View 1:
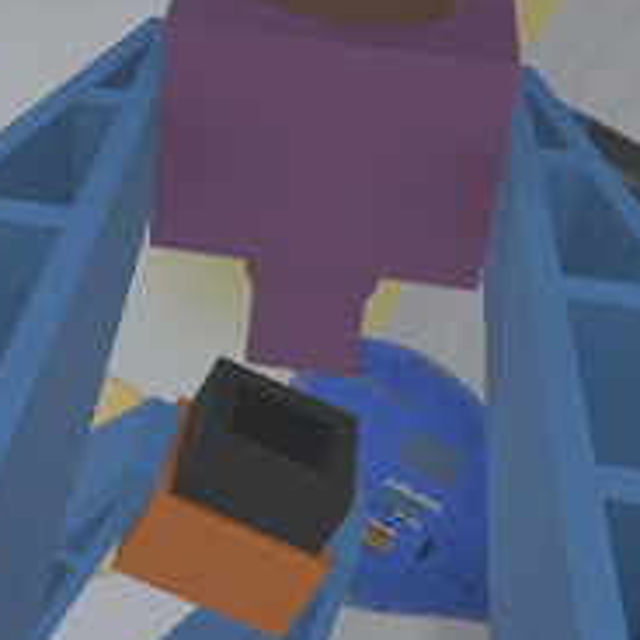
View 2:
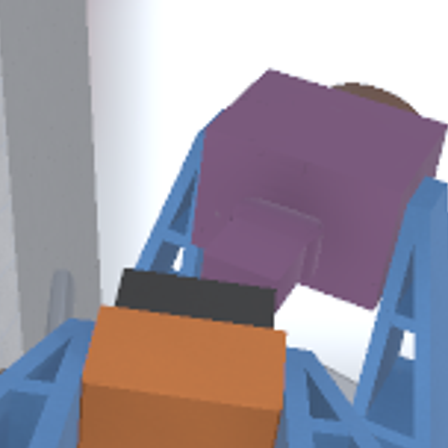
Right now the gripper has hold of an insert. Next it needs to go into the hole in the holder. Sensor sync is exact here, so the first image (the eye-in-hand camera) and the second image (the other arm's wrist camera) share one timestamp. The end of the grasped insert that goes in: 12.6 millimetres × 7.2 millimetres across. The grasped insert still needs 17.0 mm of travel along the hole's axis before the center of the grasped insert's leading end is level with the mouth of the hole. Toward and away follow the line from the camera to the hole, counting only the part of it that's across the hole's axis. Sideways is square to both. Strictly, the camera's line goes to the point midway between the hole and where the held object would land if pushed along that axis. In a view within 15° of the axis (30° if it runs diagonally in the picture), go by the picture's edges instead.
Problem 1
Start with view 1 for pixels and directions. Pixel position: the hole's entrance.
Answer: (284,428)

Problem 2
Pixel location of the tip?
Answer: (301,350)

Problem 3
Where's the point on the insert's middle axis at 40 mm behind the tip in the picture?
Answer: (340,51)

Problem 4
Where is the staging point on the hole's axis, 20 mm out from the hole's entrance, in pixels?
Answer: (357,317)

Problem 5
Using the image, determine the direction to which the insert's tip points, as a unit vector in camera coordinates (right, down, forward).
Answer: [-0.11, 0.90, 0.43]

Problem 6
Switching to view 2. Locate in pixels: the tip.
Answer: (237,285)

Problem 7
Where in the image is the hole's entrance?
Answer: (194,321)

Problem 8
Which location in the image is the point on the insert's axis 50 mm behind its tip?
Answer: (349,146)

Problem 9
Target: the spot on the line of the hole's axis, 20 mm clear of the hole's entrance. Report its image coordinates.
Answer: (207,236)

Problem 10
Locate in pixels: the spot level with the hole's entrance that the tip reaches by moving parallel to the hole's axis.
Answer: (228,360)

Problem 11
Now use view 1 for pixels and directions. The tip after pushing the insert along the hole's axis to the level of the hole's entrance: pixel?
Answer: (239,447)

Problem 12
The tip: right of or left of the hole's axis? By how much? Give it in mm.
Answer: Left, 3 mm

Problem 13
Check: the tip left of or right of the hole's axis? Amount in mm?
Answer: Left, 3 mm

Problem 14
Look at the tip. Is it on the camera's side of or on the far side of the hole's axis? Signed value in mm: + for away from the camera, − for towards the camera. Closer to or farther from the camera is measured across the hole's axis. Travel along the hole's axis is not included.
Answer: -7

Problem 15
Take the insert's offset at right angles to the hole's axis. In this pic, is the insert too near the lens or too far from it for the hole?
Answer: Too near

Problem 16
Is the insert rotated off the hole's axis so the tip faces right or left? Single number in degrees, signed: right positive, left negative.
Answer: 19

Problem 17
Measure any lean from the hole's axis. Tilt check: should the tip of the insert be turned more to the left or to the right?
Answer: left

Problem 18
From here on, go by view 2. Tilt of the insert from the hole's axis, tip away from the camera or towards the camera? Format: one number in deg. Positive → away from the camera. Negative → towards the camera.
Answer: -1
